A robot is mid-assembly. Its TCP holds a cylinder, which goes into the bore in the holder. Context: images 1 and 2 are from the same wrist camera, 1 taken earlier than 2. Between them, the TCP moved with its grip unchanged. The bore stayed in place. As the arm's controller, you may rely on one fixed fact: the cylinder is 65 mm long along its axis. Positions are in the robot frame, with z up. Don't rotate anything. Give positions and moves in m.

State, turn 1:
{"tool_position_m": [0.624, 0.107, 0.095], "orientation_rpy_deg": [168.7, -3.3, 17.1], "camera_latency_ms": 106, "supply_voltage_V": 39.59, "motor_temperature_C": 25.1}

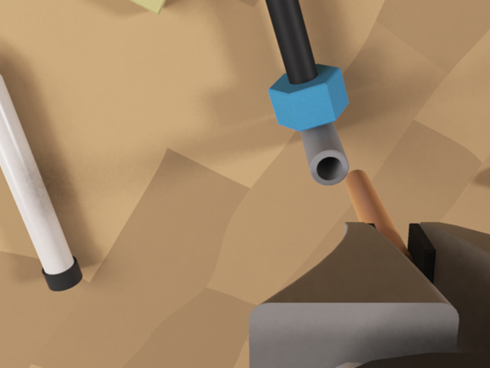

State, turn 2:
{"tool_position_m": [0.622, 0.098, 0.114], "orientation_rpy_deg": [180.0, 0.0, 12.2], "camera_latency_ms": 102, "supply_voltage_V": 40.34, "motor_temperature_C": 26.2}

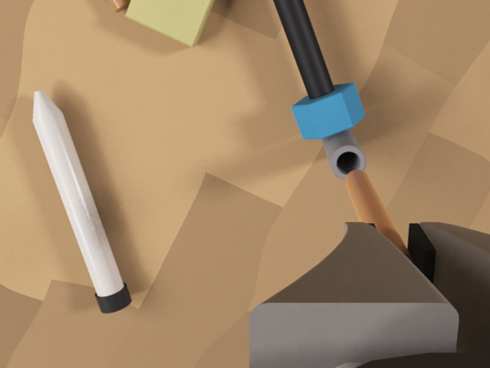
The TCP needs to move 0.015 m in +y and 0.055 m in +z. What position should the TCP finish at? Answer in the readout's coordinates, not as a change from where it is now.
[0.622, 0.113, 0.169]
